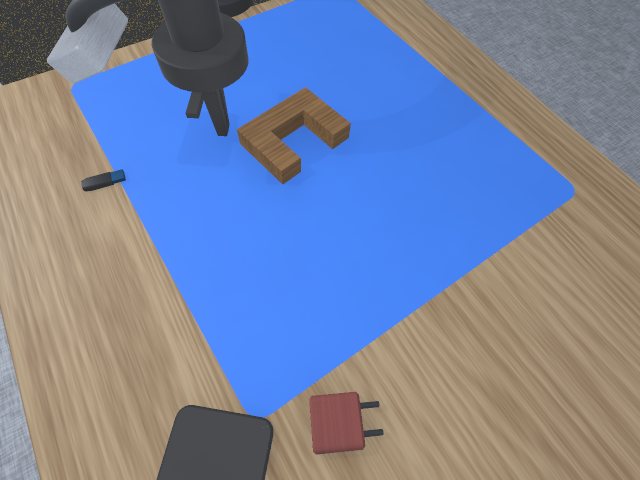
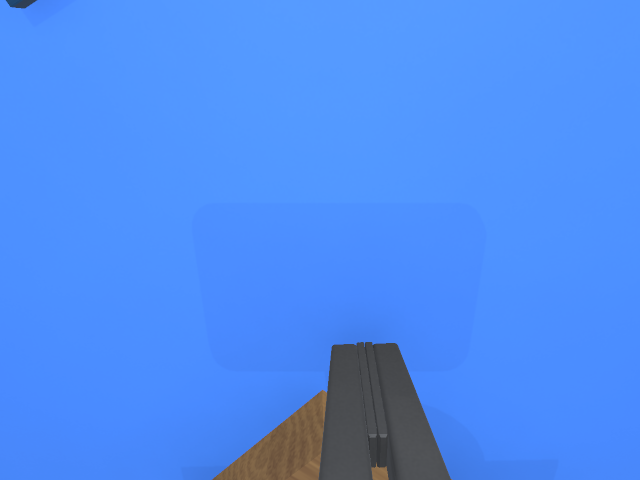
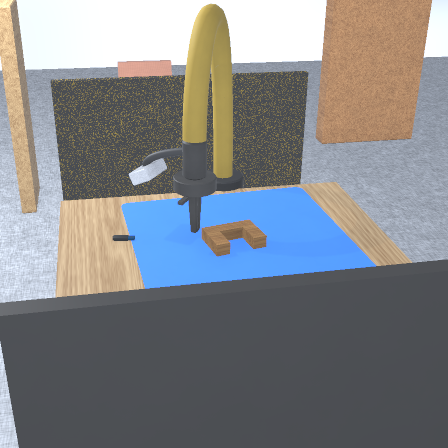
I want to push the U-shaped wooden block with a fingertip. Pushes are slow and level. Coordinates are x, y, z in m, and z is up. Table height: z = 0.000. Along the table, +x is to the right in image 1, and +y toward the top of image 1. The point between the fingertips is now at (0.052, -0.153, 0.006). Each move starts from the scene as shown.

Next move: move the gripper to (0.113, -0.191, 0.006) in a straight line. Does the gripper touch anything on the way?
Yes.

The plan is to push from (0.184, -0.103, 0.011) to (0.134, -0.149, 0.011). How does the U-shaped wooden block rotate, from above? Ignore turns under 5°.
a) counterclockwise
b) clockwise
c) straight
c

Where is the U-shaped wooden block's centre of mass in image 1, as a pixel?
(291, 130)

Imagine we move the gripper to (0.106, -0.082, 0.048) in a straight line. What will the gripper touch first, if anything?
Nothing

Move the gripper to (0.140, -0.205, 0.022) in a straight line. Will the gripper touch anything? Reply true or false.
true

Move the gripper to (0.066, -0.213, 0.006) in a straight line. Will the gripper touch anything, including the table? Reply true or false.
false

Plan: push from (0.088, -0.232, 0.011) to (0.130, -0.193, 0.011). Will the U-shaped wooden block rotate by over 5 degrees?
Yes

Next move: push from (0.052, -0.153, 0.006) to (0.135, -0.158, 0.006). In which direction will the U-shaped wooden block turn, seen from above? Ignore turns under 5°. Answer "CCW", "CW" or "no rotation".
CCW

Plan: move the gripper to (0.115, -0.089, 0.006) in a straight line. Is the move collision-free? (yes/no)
yes

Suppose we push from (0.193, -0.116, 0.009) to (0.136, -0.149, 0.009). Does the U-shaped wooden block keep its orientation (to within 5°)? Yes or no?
Yes

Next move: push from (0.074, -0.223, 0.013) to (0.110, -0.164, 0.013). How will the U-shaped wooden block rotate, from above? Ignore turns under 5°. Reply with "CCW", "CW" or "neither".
CW

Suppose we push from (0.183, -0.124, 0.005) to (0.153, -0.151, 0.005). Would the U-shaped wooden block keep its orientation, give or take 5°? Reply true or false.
false

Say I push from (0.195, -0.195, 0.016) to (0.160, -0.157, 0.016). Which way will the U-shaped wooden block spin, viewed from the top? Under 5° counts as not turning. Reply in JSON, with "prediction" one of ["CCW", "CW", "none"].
{"prediction": "CCW"}

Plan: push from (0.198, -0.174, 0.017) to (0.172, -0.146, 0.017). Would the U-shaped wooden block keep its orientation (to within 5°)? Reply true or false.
false
